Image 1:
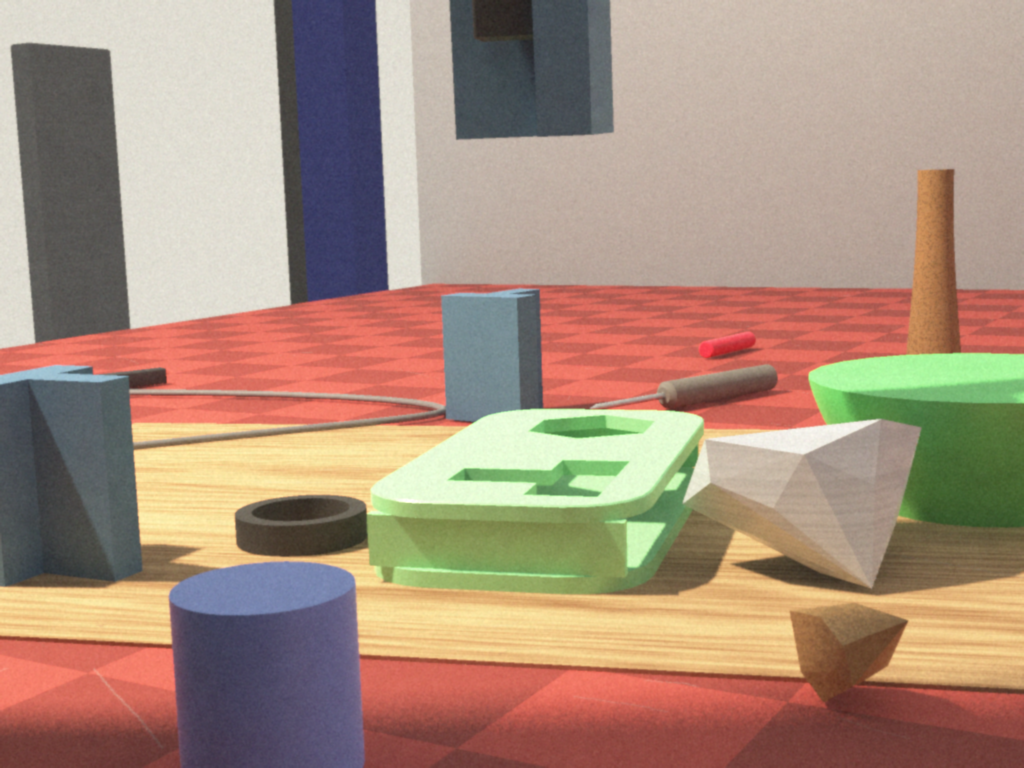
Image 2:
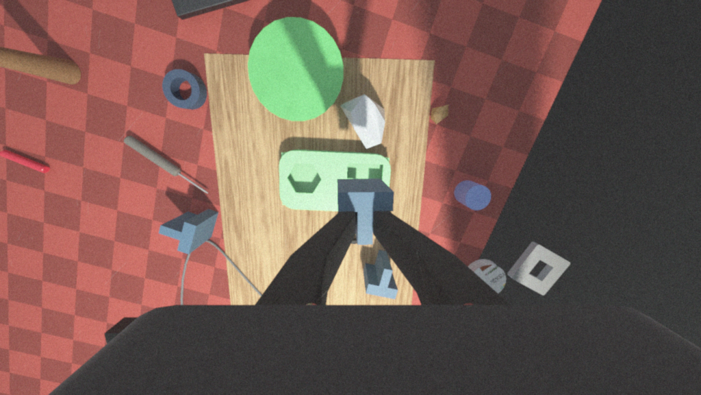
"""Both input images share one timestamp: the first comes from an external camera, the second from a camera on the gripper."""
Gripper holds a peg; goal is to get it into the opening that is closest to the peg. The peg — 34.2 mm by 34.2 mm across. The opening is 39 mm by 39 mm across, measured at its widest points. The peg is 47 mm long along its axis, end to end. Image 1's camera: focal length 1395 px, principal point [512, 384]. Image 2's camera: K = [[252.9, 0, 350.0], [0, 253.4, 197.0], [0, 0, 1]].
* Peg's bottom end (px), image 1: [531, 136]
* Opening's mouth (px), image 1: [533, 476]
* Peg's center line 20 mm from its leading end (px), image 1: [528, 49]
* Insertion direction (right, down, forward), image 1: [0.03, 0.99, 0.15]
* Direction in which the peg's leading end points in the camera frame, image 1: [0.04, 0.98, 0.18]
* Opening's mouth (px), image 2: [364, 181]
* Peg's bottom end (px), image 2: [358, 199]
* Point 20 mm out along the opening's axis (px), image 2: [365, 185]
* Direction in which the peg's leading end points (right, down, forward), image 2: [-0.05, -0.25, 0.97]
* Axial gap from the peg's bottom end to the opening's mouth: 0.080 m
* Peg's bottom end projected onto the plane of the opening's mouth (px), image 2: [355, 181]
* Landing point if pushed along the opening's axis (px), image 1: [541, 467]
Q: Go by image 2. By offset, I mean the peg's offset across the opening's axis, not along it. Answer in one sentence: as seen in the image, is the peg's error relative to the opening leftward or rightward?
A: Its error is leftward.
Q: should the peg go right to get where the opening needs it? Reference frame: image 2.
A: yes
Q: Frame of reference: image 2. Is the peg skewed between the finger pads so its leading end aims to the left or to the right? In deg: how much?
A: Left, 3 deg
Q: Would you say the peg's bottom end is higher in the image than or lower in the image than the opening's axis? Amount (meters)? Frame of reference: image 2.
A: 0.000 m
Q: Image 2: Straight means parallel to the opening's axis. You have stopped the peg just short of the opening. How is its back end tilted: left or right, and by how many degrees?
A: Right, 2°
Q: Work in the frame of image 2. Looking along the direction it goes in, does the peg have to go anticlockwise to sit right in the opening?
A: No
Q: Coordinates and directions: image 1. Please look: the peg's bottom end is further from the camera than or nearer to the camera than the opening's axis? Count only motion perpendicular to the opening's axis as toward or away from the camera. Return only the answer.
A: Further
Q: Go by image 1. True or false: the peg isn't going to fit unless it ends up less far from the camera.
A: True
